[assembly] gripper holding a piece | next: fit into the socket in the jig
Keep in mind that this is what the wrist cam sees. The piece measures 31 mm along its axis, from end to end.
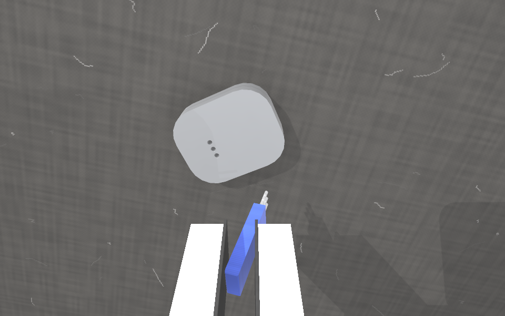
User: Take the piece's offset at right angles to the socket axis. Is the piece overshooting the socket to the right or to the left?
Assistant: right
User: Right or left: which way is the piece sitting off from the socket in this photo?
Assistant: right
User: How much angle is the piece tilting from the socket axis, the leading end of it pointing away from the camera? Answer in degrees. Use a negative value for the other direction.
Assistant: -13
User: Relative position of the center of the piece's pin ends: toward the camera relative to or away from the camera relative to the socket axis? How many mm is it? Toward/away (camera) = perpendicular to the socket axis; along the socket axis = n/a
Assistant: Away, 8 mm
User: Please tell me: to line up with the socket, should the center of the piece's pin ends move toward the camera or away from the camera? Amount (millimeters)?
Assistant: Toward, 8 mm
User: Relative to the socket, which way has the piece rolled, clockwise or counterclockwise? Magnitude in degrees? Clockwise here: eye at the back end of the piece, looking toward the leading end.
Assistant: Clockwise, 24°
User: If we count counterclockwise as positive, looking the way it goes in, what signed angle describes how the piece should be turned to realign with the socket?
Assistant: 24°
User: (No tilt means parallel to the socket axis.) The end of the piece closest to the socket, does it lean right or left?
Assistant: It leans right.
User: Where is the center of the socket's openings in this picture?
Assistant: [213, 149]
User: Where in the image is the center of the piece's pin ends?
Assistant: [266, 198]
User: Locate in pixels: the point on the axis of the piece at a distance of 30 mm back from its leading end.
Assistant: [233, 280]
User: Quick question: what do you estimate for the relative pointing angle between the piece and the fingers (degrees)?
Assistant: 19°
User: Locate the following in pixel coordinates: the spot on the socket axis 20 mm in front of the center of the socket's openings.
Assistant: [203, 179]
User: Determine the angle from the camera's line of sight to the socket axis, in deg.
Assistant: 26°
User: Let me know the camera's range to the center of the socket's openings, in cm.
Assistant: 11.3 cm
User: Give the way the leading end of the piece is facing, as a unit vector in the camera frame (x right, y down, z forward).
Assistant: [0.29, -0.57, 0.77]
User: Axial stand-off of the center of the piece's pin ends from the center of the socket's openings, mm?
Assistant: 12 mm
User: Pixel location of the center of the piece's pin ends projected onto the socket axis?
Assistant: [208, 166]
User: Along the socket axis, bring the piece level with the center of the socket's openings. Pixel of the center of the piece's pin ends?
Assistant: [266, 178]
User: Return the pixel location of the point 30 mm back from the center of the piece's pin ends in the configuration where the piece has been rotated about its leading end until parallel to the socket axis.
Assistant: [267, 268]
